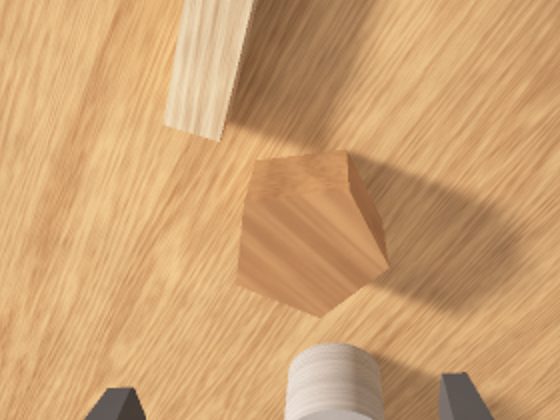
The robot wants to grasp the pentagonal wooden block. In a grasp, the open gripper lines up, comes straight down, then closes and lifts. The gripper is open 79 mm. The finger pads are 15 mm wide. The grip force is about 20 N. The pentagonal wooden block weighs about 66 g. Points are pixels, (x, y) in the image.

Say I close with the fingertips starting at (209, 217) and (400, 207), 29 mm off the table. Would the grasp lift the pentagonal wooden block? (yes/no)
yes
